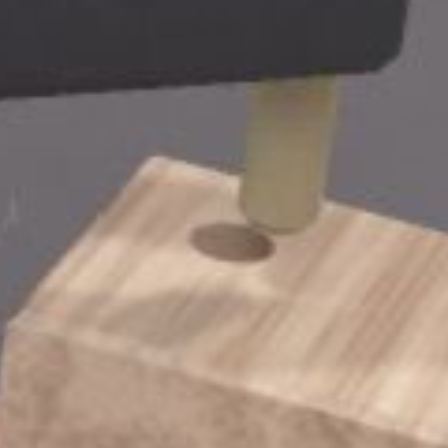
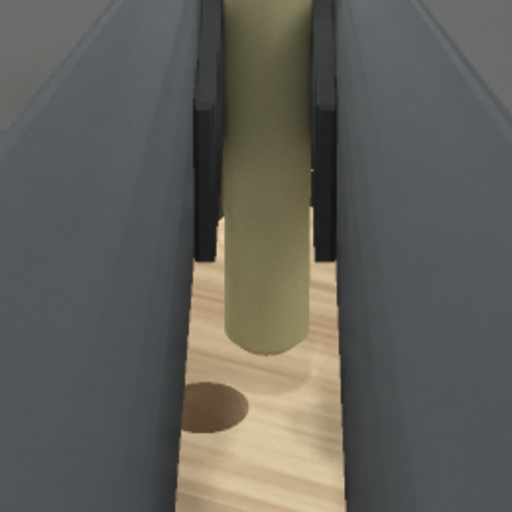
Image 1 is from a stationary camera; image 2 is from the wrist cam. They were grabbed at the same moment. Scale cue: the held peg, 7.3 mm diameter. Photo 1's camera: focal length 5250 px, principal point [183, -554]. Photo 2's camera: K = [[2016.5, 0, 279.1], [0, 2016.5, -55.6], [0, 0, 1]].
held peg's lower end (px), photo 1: [276, 222]
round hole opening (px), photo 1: [231, 243]
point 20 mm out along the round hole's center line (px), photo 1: [262, 37]
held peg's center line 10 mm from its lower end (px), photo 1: [291, 118]
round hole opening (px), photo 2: [204, 407]
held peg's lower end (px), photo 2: [266, 340]
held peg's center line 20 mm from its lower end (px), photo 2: [267, 132]
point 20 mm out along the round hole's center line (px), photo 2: [202, 201]
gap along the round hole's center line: 5.0 mm
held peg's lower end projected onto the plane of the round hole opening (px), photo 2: [266, 390]
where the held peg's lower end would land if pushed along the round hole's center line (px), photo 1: [268, 273]

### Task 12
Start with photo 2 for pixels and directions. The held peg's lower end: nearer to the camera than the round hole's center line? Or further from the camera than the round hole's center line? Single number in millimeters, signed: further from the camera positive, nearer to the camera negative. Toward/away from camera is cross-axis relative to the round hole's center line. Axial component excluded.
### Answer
2.6

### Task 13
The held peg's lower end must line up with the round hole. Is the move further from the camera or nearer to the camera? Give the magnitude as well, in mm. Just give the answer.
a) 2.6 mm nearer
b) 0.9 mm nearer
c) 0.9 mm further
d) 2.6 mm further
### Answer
a
